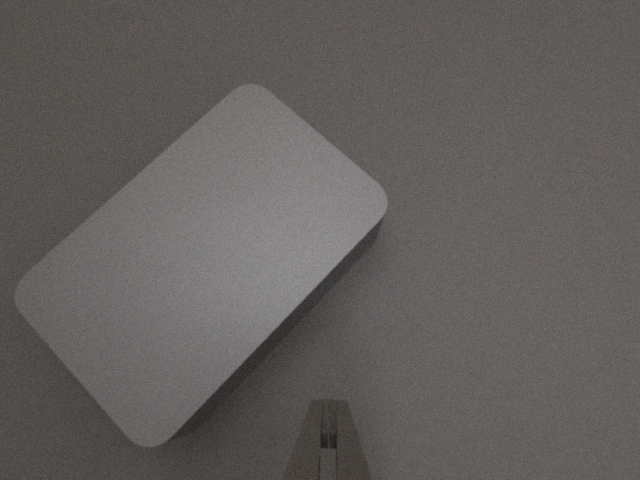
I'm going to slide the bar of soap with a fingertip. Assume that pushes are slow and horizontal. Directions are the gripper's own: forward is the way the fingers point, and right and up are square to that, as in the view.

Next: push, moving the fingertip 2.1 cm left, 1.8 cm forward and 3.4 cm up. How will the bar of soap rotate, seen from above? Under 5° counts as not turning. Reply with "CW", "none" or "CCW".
CCW

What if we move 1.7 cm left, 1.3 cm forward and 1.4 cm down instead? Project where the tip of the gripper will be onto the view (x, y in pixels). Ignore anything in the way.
[270, 424]
